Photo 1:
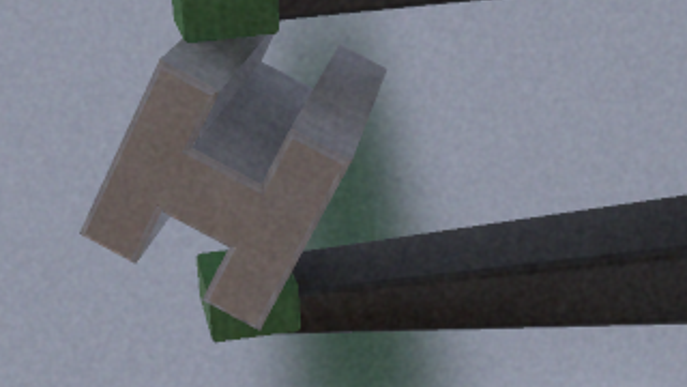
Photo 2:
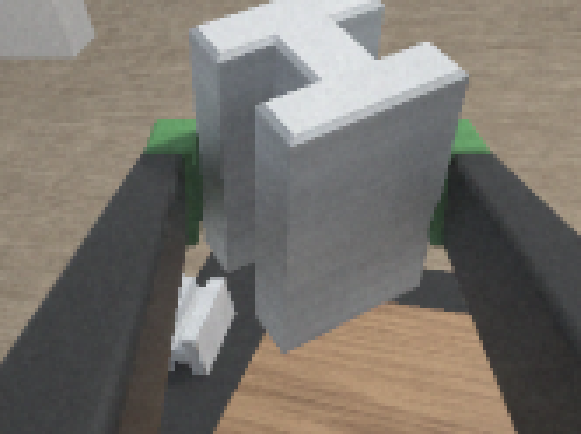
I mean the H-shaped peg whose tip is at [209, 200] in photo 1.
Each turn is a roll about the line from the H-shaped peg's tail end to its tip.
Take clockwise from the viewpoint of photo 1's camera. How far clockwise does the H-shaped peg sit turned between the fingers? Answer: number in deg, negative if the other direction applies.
30
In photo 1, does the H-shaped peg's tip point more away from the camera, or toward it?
Toward
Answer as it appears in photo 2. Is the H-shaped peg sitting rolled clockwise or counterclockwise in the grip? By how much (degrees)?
Counterclockwise, 30 deg
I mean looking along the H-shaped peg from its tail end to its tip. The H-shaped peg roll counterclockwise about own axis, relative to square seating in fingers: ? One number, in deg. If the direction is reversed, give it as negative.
30
